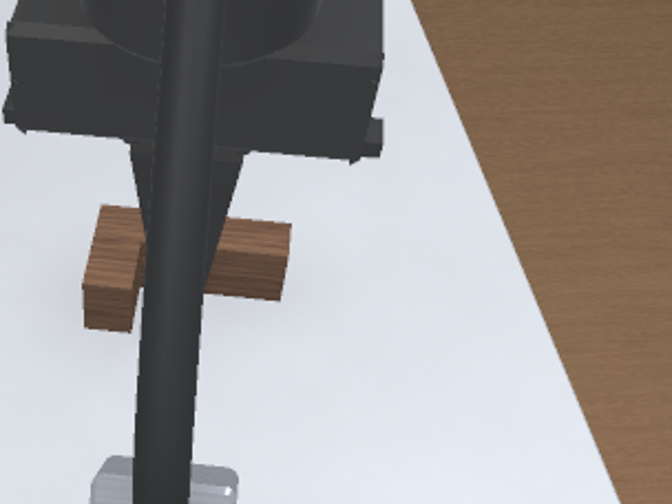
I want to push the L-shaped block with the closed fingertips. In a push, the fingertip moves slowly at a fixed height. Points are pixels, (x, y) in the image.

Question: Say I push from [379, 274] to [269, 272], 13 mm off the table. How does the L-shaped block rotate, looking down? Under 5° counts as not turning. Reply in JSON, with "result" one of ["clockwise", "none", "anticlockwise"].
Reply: {"result": "none"}
